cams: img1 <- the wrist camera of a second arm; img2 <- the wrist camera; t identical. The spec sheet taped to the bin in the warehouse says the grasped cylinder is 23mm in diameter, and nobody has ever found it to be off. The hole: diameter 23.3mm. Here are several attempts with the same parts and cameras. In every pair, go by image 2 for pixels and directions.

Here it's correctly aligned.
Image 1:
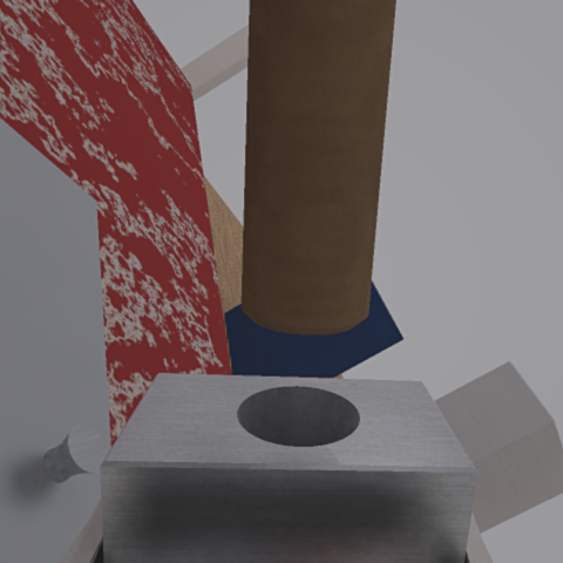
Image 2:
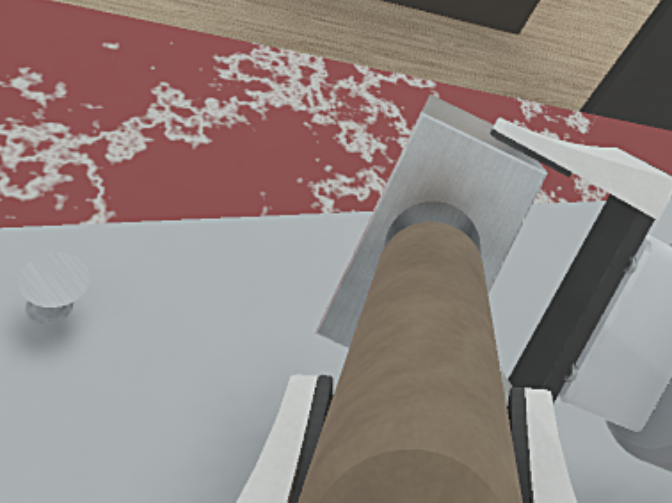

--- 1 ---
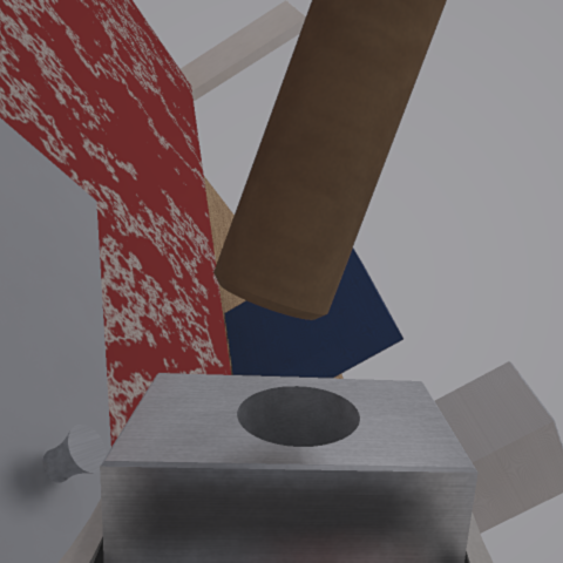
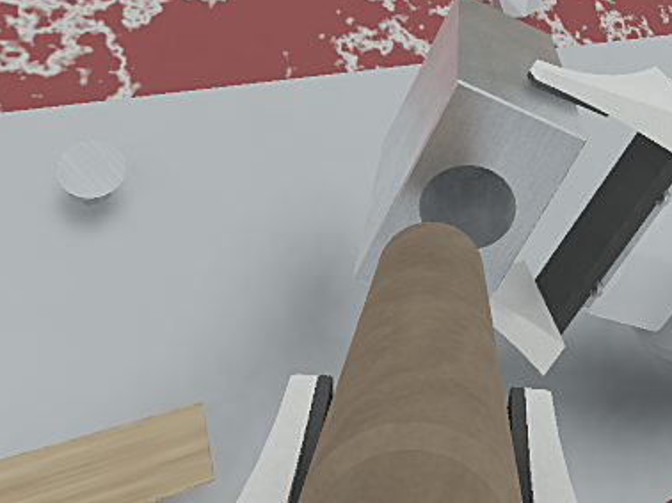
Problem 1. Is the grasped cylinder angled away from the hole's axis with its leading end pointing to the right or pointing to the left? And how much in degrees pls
1° left

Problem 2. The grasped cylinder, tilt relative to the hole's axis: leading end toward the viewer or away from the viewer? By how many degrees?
19° away

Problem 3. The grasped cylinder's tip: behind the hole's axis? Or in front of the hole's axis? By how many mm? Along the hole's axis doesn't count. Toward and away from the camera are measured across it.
3.9 mm behind

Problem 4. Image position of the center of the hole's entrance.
(467,208)

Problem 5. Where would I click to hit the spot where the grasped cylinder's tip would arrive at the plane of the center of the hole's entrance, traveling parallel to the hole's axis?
(434,221)
